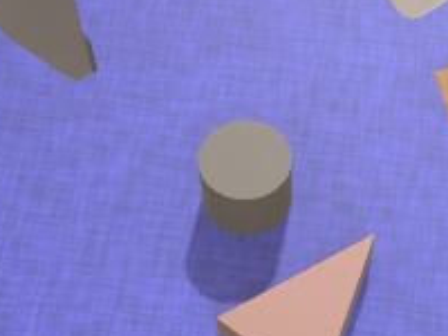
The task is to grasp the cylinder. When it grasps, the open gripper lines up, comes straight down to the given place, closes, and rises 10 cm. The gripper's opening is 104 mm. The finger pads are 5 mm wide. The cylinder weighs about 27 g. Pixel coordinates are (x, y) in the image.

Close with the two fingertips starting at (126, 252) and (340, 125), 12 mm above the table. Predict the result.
It's held firmly, and lifts cleanly.
